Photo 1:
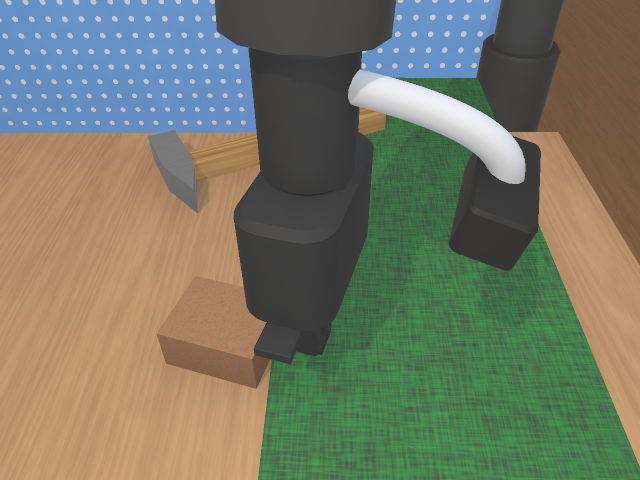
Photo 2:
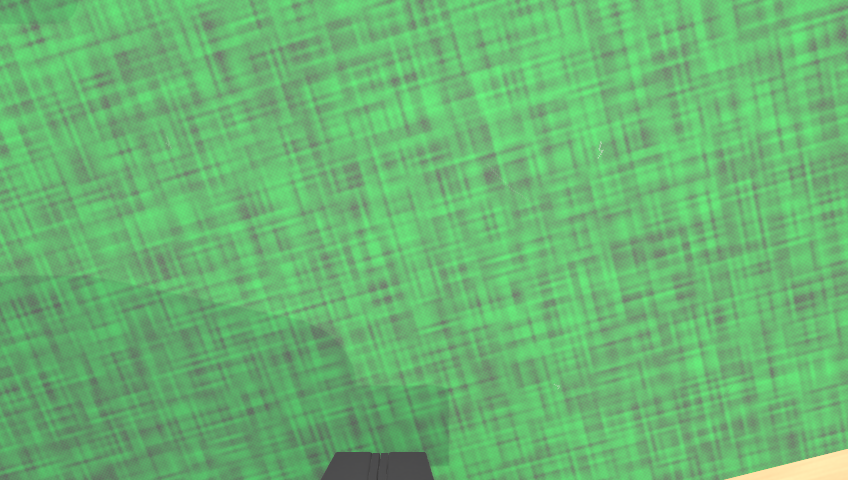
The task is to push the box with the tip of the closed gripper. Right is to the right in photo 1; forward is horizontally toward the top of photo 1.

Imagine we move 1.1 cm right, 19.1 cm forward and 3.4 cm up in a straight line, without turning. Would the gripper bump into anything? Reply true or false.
false
